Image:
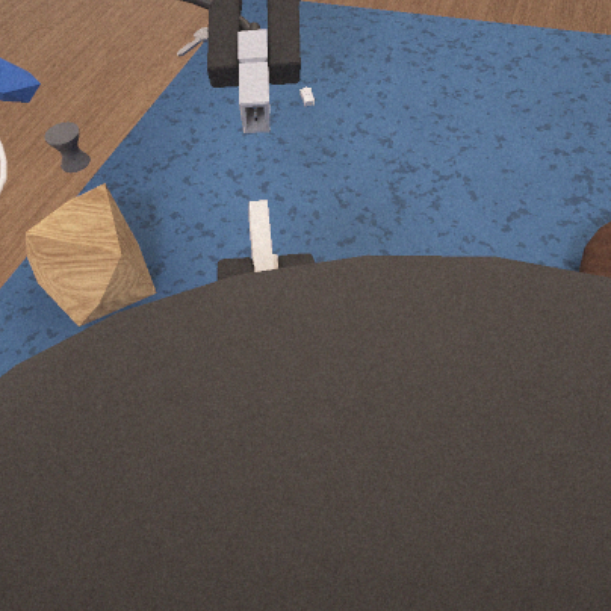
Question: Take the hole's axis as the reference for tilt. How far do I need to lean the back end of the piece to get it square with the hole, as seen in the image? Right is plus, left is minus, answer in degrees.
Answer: -3°
